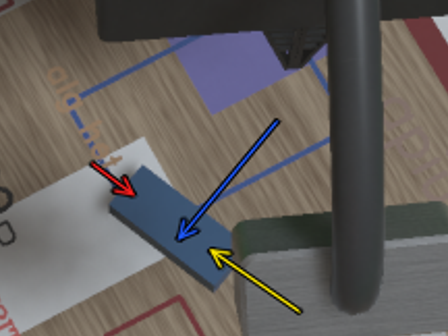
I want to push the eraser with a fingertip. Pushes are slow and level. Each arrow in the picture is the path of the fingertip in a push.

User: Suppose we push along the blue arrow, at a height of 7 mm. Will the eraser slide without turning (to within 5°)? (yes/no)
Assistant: no
